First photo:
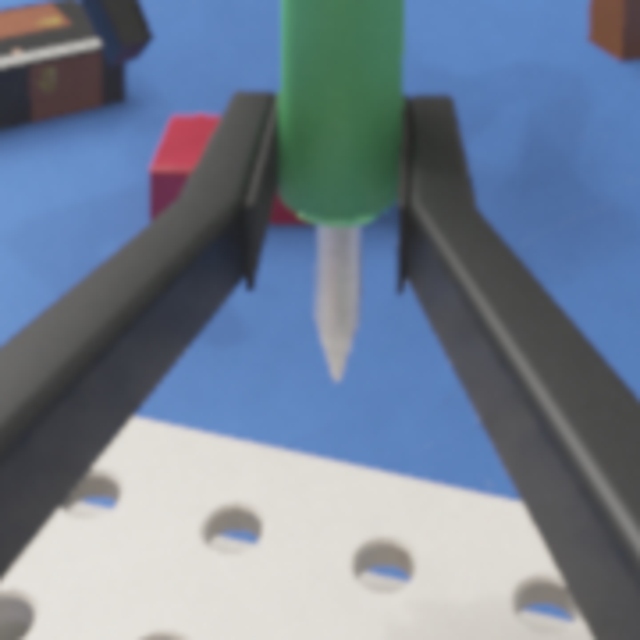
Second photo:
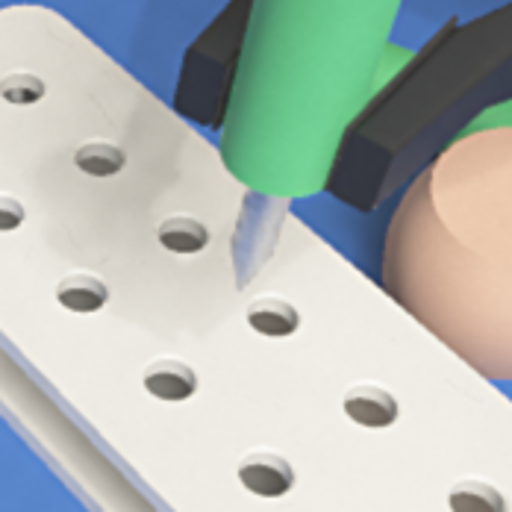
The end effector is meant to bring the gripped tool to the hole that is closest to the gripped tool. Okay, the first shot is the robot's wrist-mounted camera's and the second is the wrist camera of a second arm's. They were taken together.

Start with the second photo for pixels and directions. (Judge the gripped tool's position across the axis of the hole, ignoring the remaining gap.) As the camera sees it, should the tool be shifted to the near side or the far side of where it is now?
the far side
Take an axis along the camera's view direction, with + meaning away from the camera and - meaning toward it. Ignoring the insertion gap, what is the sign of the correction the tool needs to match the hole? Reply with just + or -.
+
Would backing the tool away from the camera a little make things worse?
No
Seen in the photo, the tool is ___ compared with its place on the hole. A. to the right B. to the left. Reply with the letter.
A
